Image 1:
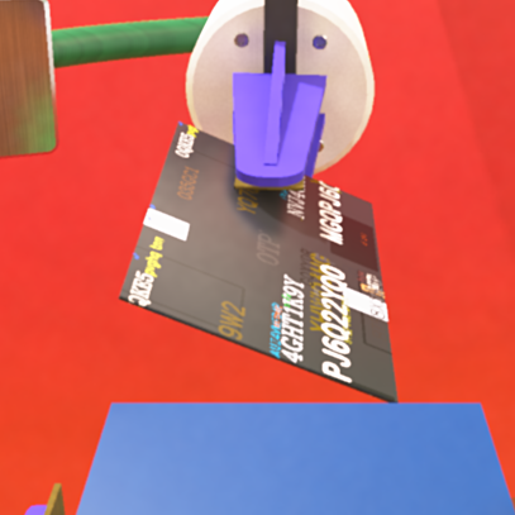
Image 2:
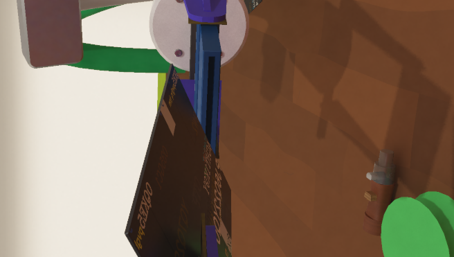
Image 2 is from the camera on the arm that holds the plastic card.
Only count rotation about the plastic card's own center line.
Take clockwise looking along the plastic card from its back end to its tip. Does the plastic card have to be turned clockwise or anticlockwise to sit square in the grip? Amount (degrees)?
23 deg clockwise

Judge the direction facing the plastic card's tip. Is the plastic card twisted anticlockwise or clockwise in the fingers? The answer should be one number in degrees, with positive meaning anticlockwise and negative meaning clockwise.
-23

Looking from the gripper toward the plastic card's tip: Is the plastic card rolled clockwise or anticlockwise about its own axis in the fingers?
anticlockwise
